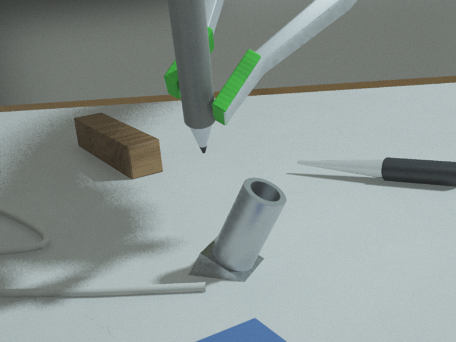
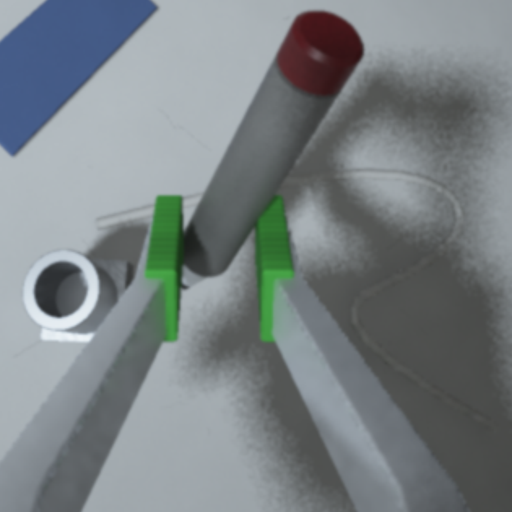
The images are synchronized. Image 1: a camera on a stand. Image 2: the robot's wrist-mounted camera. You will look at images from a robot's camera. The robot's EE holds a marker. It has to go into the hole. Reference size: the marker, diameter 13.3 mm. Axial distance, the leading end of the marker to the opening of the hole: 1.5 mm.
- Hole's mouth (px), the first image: x=265, y=191
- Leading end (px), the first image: x=203, y=152
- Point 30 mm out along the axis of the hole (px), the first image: x=294, y=133
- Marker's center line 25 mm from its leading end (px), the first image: x=198, y=107
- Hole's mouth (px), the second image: x=61, y=289
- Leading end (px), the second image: x=184, y=287
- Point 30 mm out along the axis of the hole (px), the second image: x=34, y=278
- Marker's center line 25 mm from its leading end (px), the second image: x=212, y=238
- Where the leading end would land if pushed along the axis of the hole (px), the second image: x=184, y=288
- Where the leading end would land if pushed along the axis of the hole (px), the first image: x=202, y=155
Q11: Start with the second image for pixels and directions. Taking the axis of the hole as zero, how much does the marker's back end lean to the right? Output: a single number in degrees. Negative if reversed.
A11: 17
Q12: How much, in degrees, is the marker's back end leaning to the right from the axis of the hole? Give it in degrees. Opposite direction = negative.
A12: 17
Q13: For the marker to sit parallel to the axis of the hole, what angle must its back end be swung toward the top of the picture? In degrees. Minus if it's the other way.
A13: -22
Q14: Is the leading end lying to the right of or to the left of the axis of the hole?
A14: Right
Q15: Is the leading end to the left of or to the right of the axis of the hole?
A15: Right
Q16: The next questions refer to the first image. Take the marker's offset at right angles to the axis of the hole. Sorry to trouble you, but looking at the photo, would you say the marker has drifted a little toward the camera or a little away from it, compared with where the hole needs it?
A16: away
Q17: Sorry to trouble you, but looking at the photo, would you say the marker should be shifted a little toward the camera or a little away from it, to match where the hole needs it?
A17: toward
